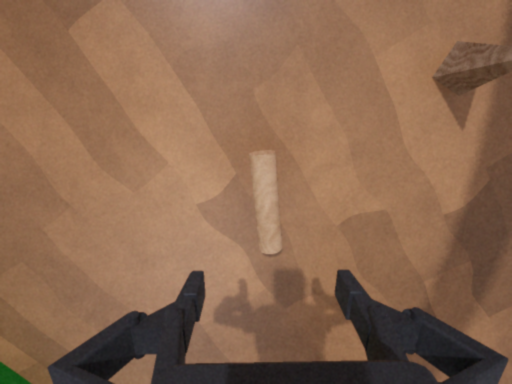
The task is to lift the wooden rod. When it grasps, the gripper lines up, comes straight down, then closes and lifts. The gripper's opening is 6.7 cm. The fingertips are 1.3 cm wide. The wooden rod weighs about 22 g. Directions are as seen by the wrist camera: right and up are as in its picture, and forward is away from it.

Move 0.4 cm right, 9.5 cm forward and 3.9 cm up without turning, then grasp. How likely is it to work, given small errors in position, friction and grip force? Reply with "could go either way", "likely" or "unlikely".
likely

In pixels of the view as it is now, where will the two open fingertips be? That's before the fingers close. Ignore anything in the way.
(231, 200) and (305, 199)

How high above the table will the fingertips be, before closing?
1.2 cm
